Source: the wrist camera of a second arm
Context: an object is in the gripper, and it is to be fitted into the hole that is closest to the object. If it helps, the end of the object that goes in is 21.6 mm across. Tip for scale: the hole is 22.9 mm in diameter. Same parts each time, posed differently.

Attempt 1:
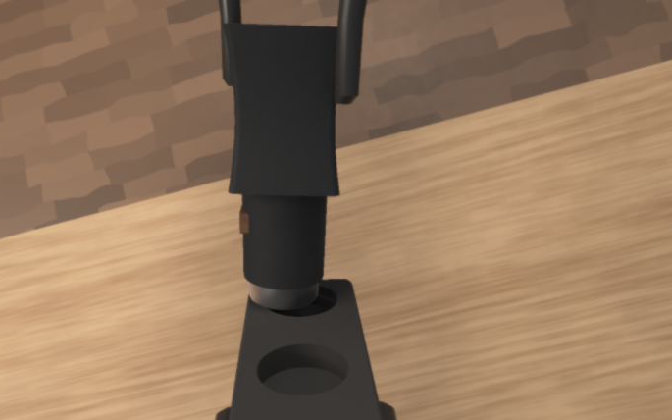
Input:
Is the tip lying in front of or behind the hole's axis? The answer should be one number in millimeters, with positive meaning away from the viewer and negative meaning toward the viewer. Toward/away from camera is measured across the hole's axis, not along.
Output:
+2
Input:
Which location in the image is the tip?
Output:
(283,294)
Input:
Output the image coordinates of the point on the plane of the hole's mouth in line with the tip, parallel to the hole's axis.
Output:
(283,296)
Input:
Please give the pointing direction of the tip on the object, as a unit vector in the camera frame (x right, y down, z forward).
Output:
[-0.03, 0.90, 0.43]

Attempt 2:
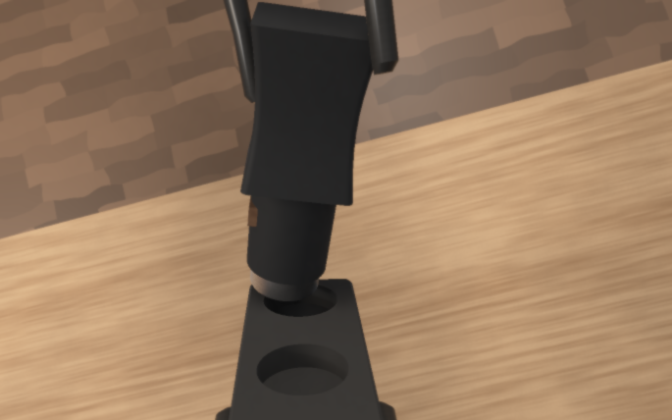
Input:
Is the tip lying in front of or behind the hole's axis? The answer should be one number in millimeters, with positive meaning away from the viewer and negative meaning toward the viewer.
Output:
+6
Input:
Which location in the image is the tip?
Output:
(284,281)
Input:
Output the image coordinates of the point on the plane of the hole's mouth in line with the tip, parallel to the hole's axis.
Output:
(284,291)
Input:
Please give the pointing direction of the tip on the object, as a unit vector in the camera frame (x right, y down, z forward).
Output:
[-0.13, 0.81, 0.58]
